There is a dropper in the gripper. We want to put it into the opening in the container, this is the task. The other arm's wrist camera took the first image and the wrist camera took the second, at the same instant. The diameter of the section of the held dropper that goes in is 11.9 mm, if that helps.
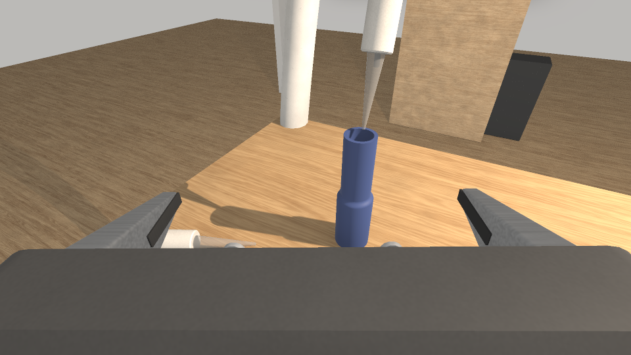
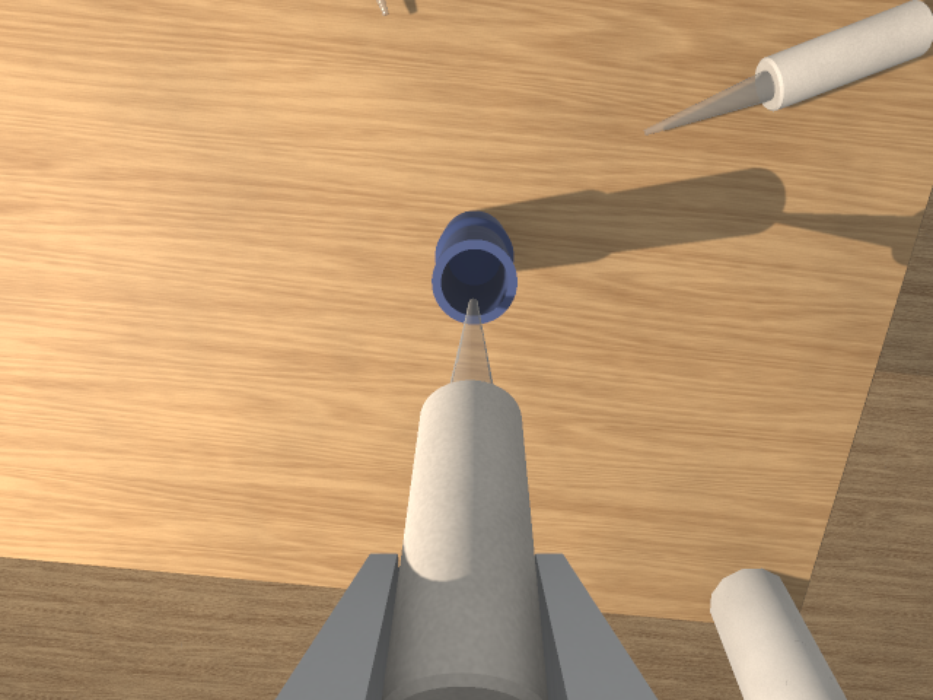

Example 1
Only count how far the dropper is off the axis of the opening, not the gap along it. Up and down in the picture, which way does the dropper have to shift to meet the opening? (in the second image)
Up

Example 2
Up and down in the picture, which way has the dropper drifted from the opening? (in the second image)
Down

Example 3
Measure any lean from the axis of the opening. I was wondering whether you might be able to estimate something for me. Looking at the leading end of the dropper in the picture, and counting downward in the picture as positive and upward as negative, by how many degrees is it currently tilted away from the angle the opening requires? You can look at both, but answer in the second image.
-17°
